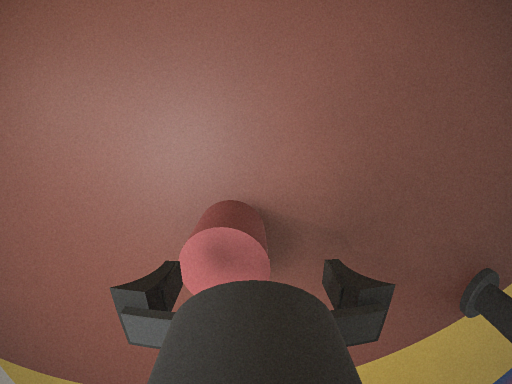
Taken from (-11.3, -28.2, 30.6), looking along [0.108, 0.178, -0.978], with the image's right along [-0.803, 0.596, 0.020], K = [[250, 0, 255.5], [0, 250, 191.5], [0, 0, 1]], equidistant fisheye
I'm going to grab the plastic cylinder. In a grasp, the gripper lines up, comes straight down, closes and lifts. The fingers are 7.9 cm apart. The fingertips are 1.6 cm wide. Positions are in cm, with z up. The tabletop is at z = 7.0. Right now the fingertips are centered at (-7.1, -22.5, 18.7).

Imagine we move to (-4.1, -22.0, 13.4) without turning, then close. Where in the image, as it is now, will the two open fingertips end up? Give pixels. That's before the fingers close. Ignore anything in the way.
(175, 261) and (276, 262)

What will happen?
It's held firmly, and lifts cleanly.
